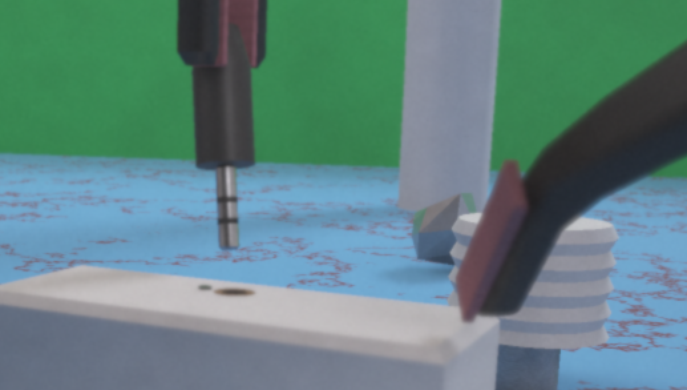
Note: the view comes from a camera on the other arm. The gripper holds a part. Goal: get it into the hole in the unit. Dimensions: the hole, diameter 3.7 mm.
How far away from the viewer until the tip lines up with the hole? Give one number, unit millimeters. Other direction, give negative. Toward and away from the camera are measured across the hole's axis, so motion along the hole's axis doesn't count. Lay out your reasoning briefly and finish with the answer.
Tip at [229, 250], hole at [234, 292]
Gap along the axis ≈ 2.1 mm
Pushed straight in, it lands at [228, 262]
Its miss has a component of 29.3 px away from the viewer
Scale that way ≈ 1.11 px/mm
Offset = 29.3 / 1.11 = 26.4 mm
Answer: -26.4
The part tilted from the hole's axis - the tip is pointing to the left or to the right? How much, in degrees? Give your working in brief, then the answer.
Tip at [229, 250]
20 mm back along its center line: [223, 129]
If it were straight, that would be at [232, 127]
The difference has a component of 8.6 px to the left
At about 6.13 px/mm, that's 8.6 / 6.13 = 1.4 mm
Its upper end leans asin(1.4 / 20) = 4° that way, so its tip points to the right
Answer: Right, 4 degrees
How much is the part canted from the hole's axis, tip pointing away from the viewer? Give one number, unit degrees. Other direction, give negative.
-13
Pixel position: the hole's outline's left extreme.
[221, 292]
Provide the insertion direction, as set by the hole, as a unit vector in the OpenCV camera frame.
[-0.02, 0.98, 0.19]
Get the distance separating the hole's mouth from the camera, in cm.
15.0 cm
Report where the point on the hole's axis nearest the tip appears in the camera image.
[234, 277]
